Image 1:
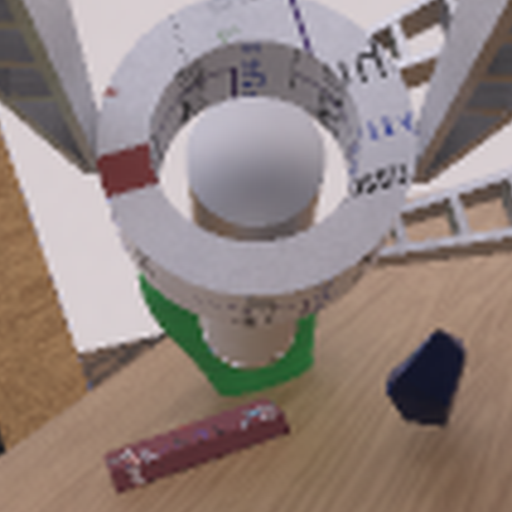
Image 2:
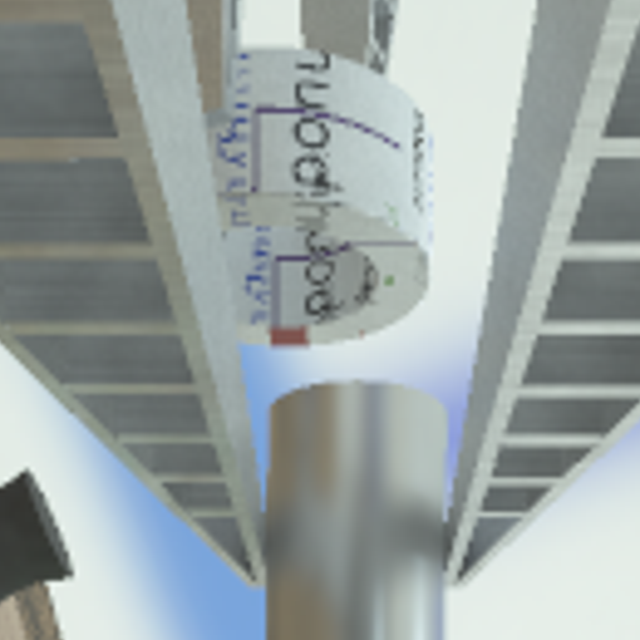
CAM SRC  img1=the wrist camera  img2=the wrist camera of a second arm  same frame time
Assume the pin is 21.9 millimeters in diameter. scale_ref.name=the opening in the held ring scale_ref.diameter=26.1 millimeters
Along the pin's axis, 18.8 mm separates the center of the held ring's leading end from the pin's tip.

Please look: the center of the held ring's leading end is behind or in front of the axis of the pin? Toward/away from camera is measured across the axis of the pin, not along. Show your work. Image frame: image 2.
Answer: Image 2: leading end at [276, 281], pin at [357, 416]
Image 1: leading end at [253, 186], pin at [255, 158]
Let g be the gap along the axis, d the offset away from image 2's camera, and s the offset to the right in image 2
s ≈ -10.2 mm
In image 2 it looks 16.3 mm out along the axis: 0.93 g - 0.35 d - 0.01 s = 16.3
In image 1 it looks -0.1 mm across the axis (right is positive): -0.93 d - 0.36 s = -0.1
Solving: g = 18.9 mm, d = 4.1 mm
So: behind
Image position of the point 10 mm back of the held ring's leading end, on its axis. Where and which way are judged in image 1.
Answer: [254, 159]
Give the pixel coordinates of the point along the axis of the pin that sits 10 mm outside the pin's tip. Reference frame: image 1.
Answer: [256, 134]
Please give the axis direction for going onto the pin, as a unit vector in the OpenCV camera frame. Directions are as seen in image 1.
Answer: [0.03, 0.17, 0.99]
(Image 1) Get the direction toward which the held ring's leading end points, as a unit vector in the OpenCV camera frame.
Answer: [0.03, 0.18, 0.98]
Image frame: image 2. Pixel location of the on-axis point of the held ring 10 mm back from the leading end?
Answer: [277, 204]
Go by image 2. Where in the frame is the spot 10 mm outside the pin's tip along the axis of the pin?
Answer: [357, 336]
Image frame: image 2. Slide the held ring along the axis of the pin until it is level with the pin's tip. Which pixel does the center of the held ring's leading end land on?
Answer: [274, 426]
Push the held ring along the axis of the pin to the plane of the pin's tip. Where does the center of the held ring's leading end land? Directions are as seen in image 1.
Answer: [252, 227]
